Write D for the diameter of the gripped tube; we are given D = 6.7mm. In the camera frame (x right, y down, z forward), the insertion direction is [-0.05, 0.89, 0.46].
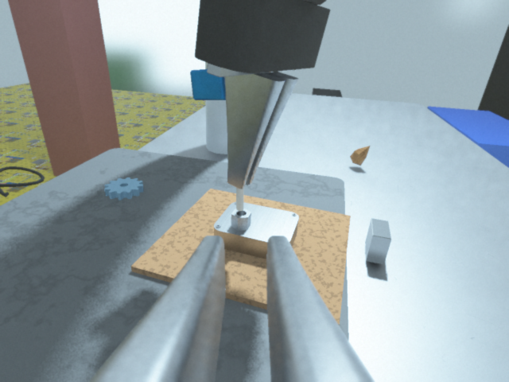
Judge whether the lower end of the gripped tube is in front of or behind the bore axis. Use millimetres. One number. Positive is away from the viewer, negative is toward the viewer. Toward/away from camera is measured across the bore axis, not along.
-0.8

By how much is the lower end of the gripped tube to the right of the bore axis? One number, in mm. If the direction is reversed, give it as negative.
-1.3

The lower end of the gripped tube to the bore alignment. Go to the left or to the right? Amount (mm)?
1.3 mm right

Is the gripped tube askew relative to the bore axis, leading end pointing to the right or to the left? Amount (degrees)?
2 degrees right
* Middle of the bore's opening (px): (241, 213)
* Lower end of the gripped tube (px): (240, 208)
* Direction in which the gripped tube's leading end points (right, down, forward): [-0.02, 0.85, 0.53]
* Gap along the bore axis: 4.9 mm
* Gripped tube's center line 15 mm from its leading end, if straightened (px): (240, 194)
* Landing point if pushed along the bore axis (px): (239, 213)
